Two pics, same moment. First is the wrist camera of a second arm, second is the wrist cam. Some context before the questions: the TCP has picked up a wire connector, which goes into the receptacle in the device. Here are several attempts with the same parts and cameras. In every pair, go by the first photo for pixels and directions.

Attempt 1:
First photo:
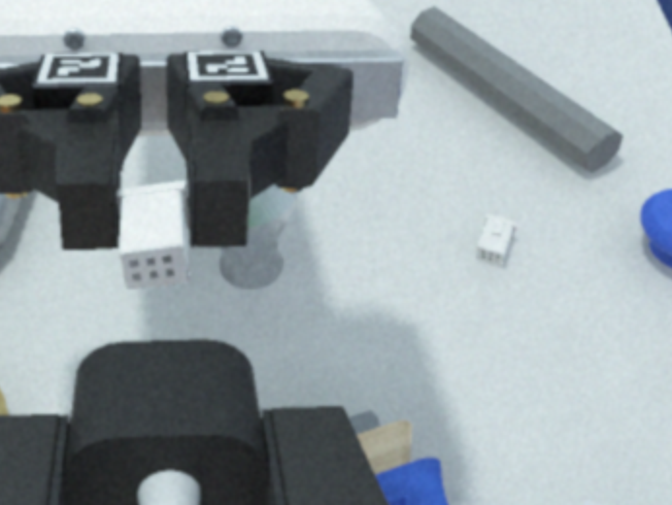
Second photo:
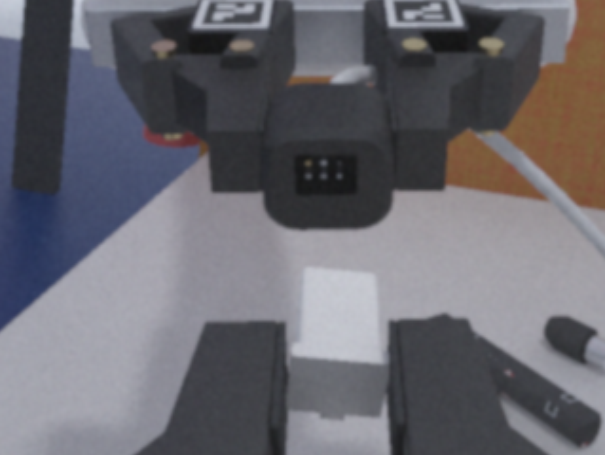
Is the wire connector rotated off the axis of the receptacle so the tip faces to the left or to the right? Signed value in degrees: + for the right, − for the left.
0
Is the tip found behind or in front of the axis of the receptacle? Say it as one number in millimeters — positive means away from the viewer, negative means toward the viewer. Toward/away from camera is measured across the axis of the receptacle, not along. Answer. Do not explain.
+0.8
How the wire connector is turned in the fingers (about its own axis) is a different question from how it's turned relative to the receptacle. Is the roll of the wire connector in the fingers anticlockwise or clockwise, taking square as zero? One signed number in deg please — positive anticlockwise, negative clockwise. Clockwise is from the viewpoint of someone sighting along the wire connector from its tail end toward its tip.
-8
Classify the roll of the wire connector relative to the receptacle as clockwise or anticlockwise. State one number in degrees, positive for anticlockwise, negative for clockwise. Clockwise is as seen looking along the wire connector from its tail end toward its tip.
-8
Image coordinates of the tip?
[154, 267]

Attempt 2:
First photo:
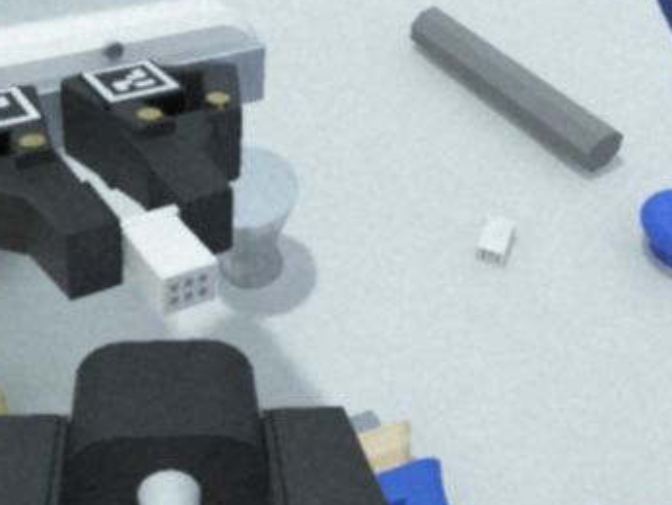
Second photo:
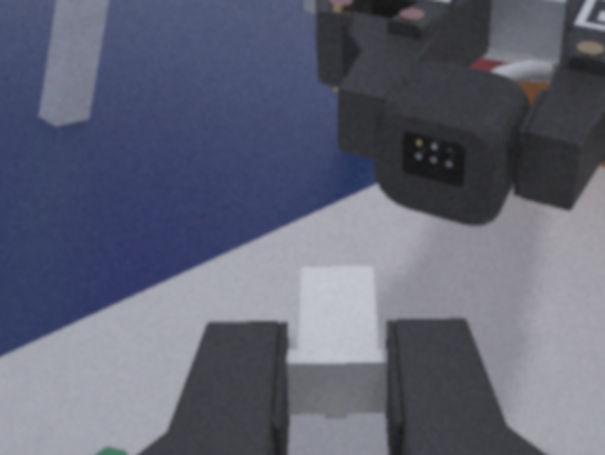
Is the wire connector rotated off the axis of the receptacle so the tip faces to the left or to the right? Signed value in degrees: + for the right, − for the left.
+26
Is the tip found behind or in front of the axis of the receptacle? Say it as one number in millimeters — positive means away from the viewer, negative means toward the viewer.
+5.1
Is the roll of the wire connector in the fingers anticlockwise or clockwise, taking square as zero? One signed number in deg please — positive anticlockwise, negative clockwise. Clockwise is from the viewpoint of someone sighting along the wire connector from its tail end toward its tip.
0
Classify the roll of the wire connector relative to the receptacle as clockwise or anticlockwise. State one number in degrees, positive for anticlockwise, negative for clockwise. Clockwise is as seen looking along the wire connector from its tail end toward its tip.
0
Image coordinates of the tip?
[190, 289]
